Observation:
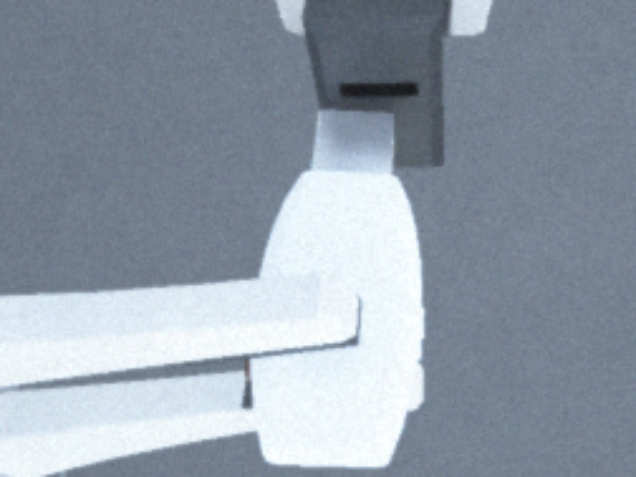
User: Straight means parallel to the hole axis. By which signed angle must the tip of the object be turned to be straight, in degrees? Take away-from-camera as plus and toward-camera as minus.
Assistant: +3°
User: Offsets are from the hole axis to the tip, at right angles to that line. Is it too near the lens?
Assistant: No
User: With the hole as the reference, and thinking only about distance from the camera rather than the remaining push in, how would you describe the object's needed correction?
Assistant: Closer to the camera
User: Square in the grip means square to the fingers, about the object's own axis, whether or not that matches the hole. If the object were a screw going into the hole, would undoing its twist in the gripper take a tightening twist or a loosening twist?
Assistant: It would take a loosening twist of 22 degrees.
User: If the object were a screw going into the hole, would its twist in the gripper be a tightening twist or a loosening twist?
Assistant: It would be a tightening twist of 22 degrees.
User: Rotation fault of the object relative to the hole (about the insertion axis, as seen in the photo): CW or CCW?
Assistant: CW
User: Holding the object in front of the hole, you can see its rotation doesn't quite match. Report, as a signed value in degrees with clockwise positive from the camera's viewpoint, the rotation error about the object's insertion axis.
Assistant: +6 degrees
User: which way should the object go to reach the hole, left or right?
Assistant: right
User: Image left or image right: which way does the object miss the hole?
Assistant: Image left
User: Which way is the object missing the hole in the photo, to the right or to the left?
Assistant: It's missing it to the left.
